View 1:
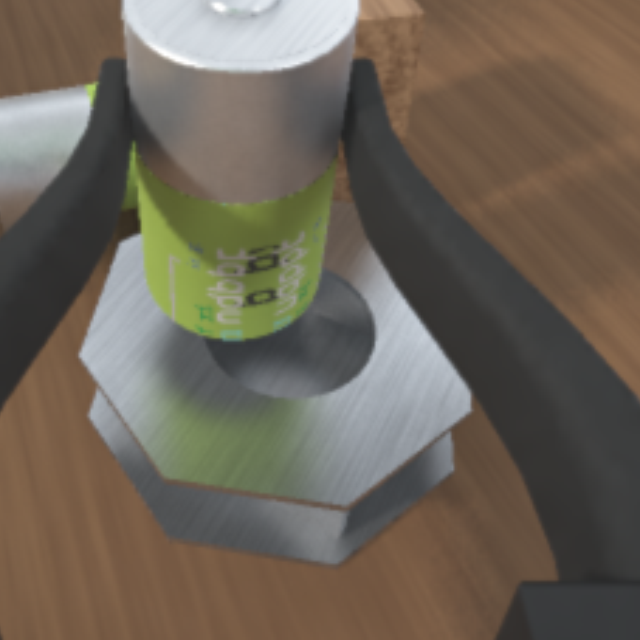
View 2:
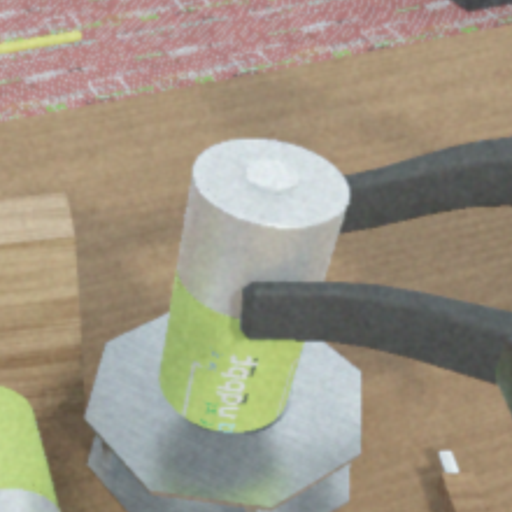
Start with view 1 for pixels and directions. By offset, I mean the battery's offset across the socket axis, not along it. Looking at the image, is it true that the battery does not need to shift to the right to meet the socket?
No

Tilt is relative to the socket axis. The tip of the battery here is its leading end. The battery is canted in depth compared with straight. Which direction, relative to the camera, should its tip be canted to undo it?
Toward the camera

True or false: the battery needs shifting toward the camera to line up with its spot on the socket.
True

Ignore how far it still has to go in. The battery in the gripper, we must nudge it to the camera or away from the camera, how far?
To the camera, 2.5 mm.
